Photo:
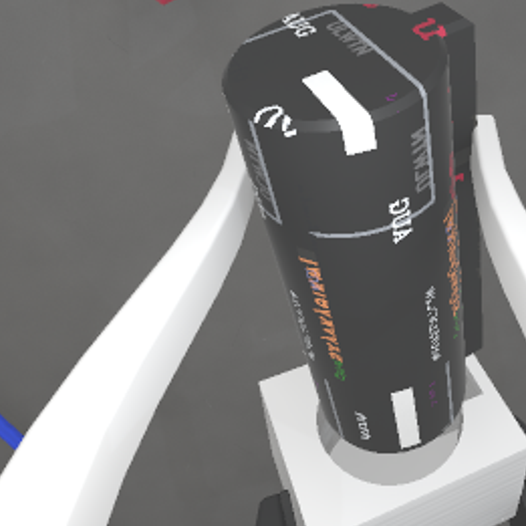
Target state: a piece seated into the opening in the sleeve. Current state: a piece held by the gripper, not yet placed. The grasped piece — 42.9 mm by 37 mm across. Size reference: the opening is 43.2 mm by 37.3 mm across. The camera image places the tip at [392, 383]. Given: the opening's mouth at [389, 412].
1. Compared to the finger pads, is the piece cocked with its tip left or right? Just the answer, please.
Right

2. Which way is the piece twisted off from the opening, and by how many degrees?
Counterclockwise, 6°

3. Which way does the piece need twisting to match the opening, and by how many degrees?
Clockwise, 6°

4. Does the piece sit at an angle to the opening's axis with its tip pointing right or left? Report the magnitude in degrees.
6 degrees right

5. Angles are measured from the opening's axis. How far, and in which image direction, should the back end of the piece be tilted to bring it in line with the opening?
6° to the right

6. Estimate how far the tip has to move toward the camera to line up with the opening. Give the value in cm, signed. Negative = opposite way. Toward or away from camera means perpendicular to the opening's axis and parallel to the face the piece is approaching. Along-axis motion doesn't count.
0.34

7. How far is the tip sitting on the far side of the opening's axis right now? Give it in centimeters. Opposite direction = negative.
0.34

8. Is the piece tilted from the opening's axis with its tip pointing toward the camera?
No

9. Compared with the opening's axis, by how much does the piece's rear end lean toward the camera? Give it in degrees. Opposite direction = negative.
3
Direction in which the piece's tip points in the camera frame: [0.10, 0.77, 0.63]
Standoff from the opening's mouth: 0.73 cm
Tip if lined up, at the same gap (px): [389, 395]
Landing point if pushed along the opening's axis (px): [392, 400]
